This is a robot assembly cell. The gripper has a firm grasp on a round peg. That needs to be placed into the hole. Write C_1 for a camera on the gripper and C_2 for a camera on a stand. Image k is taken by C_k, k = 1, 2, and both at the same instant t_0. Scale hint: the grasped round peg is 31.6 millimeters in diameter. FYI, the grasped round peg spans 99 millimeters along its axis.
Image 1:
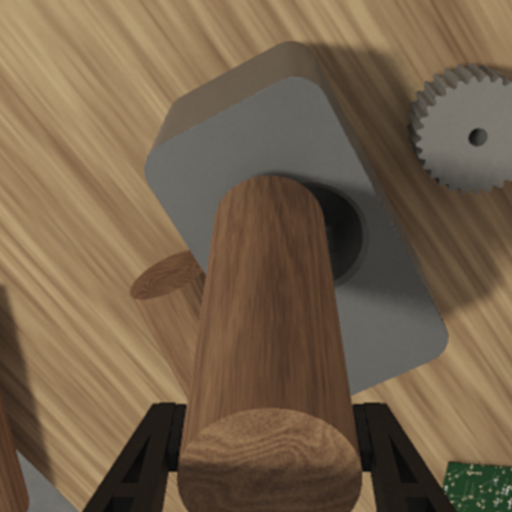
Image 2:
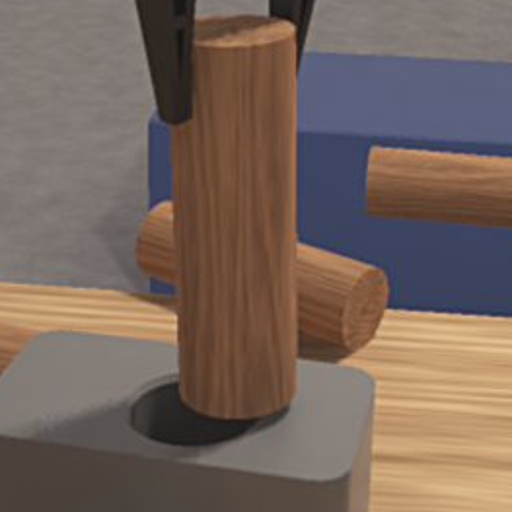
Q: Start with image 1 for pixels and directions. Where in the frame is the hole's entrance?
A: x=306, y=240

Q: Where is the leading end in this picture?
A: x=269, y=226

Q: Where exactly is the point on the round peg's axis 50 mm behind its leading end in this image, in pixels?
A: x=269, y=322

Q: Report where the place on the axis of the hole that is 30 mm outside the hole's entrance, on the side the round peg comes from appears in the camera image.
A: x=312, y=289

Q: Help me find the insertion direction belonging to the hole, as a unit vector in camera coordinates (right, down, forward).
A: [0.00, -0.39, 0.92]

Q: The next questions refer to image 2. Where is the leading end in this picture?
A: x=238, y=387

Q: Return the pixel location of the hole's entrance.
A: x=192, y=407

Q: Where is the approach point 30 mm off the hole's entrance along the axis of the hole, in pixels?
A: x=192, y=307

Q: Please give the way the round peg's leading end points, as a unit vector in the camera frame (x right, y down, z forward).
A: [0.01, 0.95, 0.32]

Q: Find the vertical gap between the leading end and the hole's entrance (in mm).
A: 3.5 mm

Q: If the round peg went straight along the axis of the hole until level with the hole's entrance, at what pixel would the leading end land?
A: x=238, y=399

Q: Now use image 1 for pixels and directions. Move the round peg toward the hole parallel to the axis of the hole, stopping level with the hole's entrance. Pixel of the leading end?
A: x=269, y=221

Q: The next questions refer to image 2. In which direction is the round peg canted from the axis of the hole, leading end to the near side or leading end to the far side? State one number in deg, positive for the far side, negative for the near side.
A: -1

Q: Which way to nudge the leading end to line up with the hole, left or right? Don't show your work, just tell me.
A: Left

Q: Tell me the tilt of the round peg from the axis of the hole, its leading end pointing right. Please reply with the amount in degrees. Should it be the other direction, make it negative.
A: +2

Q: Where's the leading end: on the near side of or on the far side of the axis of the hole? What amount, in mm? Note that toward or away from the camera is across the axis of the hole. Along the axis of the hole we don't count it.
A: Far side, 3.9 mm

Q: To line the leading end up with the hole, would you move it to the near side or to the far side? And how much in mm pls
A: Near side, 3.9 mm
